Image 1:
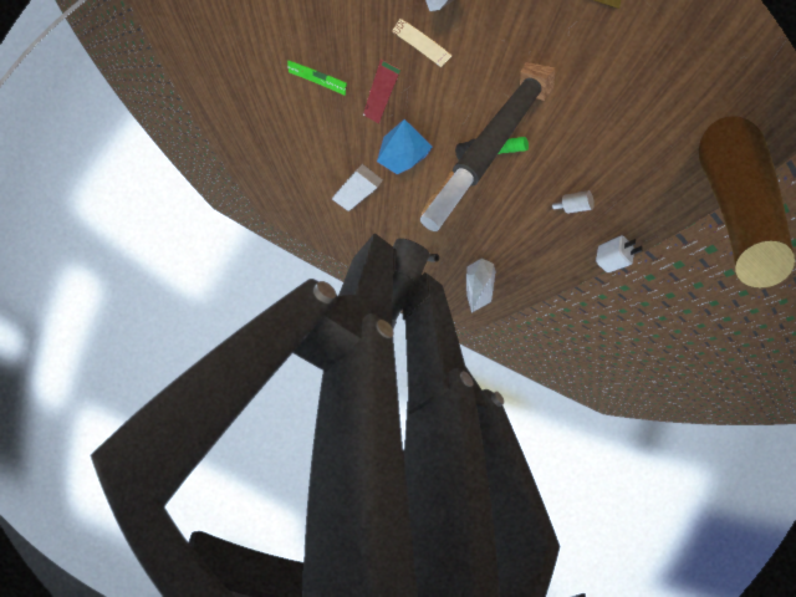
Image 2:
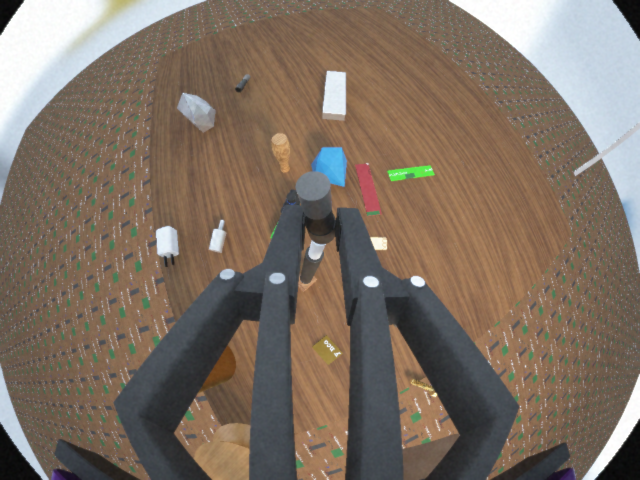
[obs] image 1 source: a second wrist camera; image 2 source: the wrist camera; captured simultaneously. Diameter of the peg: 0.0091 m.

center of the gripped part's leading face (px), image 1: (412, 247)
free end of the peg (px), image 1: (429, 224)
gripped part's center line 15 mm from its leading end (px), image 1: (397, 280)
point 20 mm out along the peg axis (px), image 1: (402, 260)
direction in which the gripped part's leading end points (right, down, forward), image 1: [0.41, -0.90, 0.16]
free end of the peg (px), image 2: (319, 238)
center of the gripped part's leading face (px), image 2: (322, 231)
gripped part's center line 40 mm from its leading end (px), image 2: (314, 194)
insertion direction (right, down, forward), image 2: [-0.11, 0.37, 0.92]
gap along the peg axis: 13 mm
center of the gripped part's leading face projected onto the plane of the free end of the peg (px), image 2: (319, 239)
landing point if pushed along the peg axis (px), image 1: (429, 224)
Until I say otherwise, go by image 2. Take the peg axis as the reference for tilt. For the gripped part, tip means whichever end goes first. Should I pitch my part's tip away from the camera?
No.
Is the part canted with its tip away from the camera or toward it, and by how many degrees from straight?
Tip away from the camera, 4°
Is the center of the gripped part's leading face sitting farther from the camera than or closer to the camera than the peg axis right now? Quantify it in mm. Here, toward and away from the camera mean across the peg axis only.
0 mm
